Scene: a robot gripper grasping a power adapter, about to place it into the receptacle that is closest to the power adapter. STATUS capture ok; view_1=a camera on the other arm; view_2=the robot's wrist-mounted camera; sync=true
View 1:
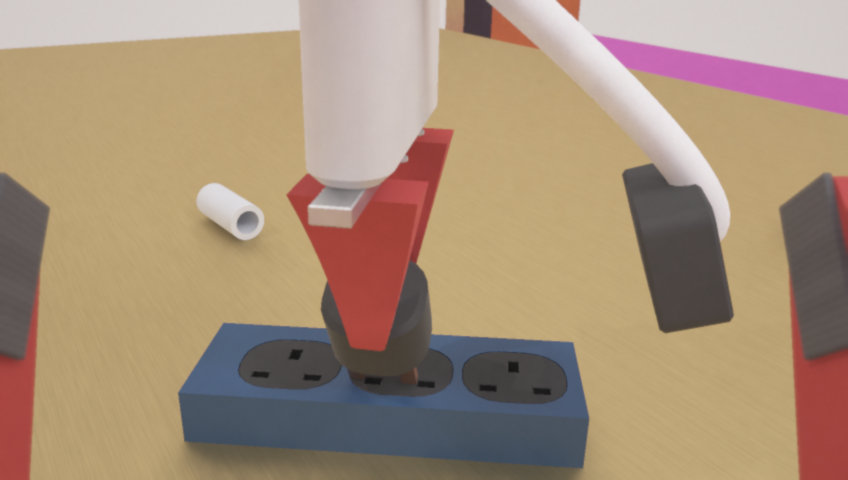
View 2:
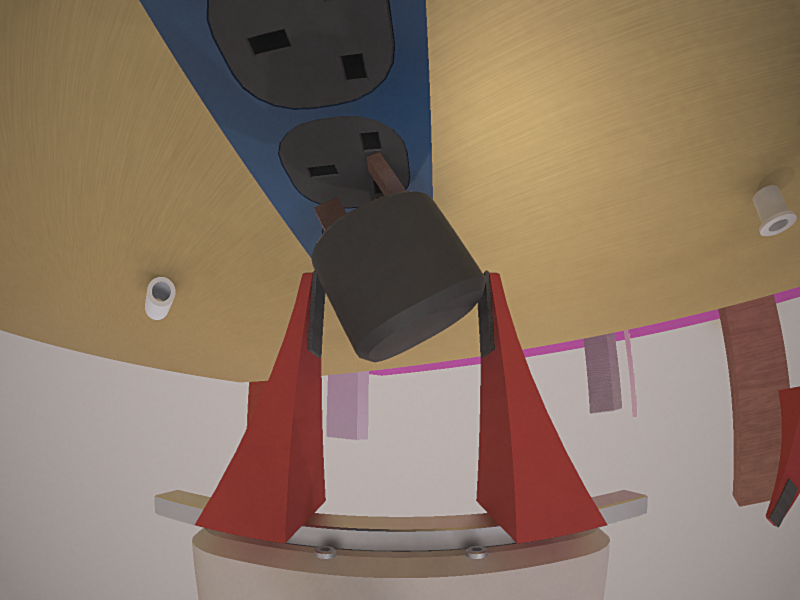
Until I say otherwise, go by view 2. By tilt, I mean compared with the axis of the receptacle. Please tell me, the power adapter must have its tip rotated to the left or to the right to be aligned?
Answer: To the right.
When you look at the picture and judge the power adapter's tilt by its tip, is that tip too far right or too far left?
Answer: The tip is too far left.
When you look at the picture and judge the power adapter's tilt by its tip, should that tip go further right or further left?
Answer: The tip should go further right.
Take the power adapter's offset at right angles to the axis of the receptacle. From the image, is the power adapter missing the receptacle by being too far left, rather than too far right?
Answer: No
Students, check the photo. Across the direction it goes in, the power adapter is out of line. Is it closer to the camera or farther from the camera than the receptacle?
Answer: Farther
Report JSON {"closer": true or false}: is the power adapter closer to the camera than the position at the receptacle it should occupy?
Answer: {"closer": false}
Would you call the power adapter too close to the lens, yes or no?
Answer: No
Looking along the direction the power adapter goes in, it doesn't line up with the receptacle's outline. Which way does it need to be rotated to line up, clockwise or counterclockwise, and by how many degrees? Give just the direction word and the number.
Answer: counterclockwise 5.0
